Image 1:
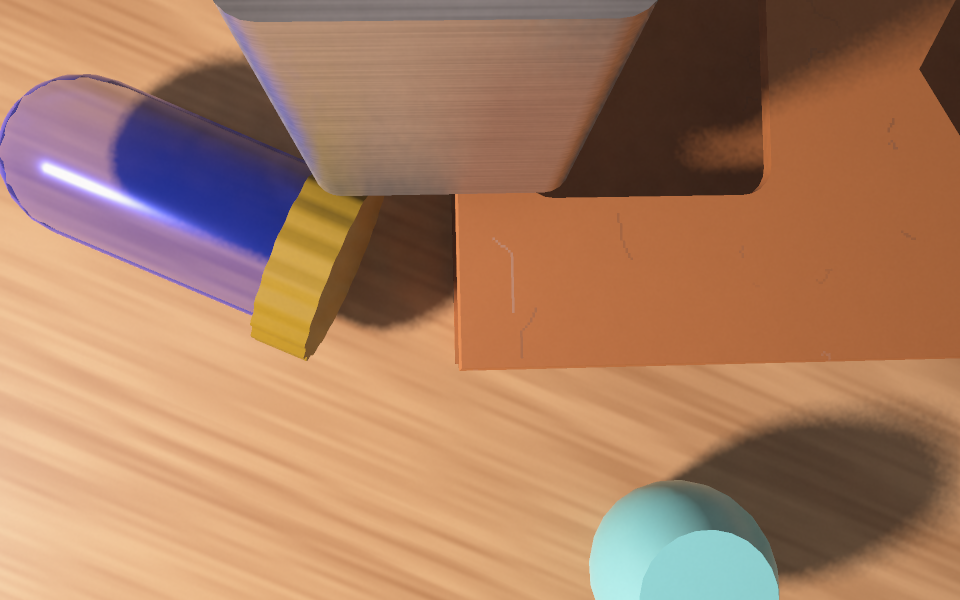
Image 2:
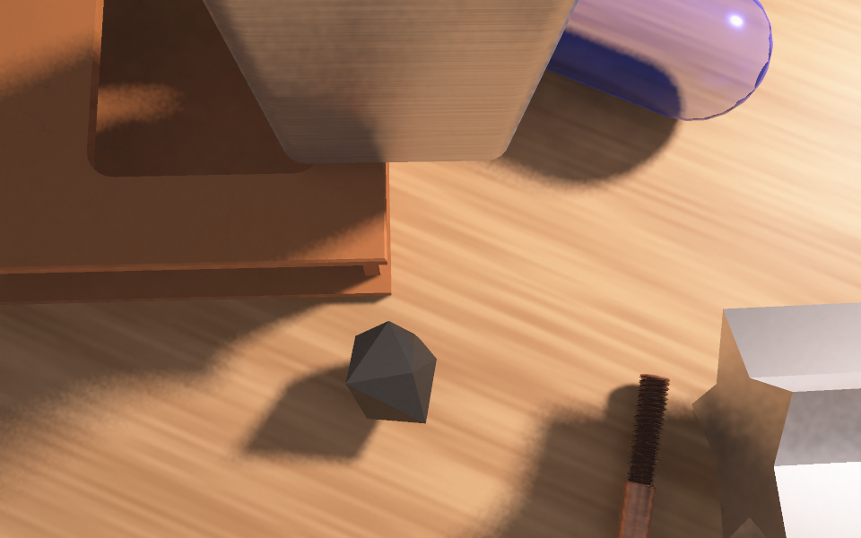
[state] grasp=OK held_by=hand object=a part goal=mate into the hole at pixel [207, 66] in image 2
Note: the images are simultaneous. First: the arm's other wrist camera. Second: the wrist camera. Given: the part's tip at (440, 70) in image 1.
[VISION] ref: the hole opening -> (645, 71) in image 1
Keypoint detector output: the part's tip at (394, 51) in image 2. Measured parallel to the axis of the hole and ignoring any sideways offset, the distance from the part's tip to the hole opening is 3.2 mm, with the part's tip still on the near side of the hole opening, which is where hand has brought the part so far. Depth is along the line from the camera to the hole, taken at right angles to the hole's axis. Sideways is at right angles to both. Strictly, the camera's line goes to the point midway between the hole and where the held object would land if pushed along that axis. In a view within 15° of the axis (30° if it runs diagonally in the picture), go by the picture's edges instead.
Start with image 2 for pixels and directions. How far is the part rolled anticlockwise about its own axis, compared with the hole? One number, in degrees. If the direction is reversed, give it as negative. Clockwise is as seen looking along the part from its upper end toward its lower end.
0
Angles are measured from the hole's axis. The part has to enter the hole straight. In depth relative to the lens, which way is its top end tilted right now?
Toward the lens
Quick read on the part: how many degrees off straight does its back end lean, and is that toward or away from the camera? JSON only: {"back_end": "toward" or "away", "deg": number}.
{"back_end": "toward", "deg": 5}
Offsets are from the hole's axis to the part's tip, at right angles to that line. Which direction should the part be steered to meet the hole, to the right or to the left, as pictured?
It should be steered to the left.
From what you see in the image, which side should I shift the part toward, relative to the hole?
The left
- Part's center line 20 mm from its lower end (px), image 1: (438, 11)
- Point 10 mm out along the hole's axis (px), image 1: (661, 51)
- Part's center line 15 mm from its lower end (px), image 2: (393, 12)
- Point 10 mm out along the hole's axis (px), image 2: (191, 37)
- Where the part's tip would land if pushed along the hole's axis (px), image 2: (394, 60)
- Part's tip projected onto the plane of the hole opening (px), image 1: (439, 76)
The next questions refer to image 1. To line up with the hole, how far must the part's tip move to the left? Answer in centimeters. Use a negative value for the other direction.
-2.9
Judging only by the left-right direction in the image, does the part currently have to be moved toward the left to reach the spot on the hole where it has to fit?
No
